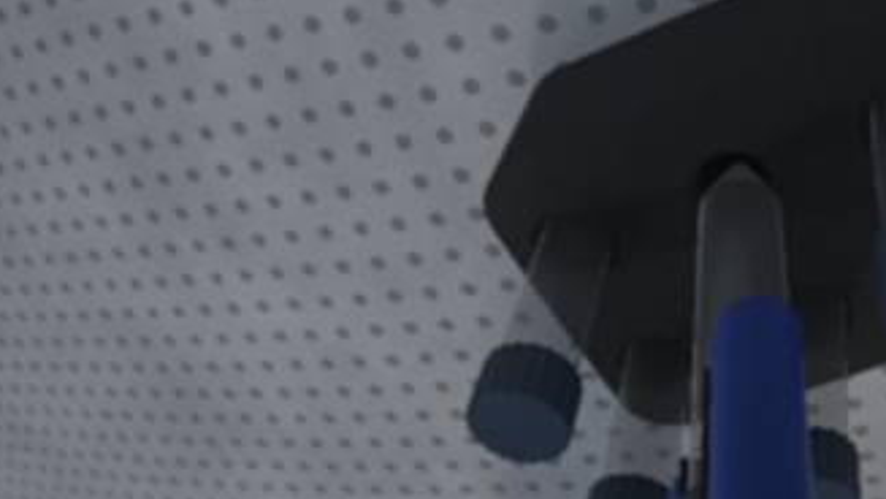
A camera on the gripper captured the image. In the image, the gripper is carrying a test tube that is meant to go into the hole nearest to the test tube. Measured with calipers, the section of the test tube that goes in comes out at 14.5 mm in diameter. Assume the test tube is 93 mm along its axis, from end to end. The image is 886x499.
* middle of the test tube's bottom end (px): (739, 171)
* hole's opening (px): (734, 189)
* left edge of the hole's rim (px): (695, 184)
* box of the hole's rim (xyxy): [695, 156, 773, 220]
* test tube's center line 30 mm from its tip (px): (741, 270)
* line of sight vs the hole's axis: 34°
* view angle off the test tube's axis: 34°
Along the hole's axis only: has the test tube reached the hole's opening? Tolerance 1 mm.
yes
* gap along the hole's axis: 0.3 mm
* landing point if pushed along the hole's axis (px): (739, 170)
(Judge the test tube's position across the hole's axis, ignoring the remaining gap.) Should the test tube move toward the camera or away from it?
away
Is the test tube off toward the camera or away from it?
toward
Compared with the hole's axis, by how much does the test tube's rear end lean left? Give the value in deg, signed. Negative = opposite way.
-4
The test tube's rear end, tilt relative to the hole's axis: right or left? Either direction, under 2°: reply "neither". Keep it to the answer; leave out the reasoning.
right
